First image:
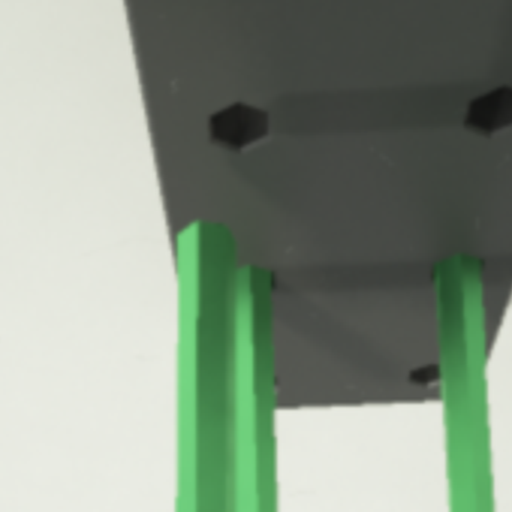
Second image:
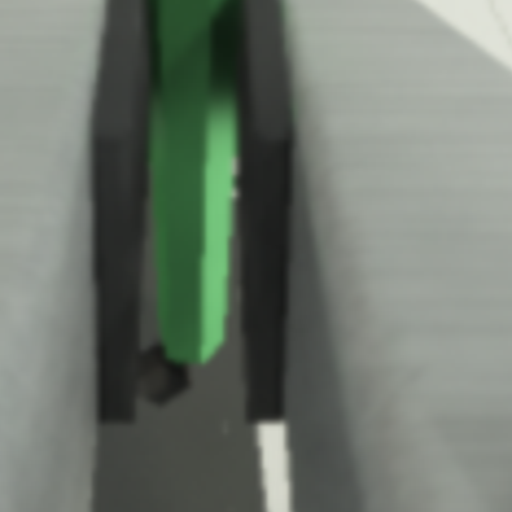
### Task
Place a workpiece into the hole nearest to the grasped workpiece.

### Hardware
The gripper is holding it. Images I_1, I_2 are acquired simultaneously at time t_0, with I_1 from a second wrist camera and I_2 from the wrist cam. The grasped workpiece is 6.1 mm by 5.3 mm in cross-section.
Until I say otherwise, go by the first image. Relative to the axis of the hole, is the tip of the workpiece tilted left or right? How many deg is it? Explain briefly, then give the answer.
Tip at [207, 235]
20 mm back along its center line: [206, 422]
If it were straight, that would be at [212, 421]
The difference has a component of 5.6 px left
At about 10.08 px/mm, that's 5.6 / 10.08 = 0.6 mm
Its back end leans asin(0.6 / 20) = 2° that way, so its tip points right
Final answer: right, 2°
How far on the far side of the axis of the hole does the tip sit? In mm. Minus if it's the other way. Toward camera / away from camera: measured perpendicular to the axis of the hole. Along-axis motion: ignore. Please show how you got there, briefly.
The first image: tip at [207, 235], hole at [239, 128]
The second image: tip at [190, 336], hole at [158, 372]
Let g be the gap along the axis, d the offset away from the first image's camera, and s the offset to the right in the first image
s ≈ -3.6 mm
In the first image it looks 9.3 mm out along the axis: 0.78 g + 0.62 d + 0.01 s = 9.3
In the second image it looks 2.9 mm out along the axis: 0.34 g + 0.94 d + 0.1 s = 2.9
Solving: g = 12.9 mm, d = -1.2 mm
Final answer: -1.2
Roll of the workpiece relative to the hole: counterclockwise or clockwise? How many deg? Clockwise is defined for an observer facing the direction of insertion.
counterclockwise, 15°
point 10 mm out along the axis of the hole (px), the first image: [242, 216]
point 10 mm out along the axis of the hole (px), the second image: [153, 337]
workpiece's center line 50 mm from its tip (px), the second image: [192, 63]
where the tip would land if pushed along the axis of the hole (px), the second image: [194, 382]
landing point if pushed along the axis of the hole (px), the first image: [204, 121]
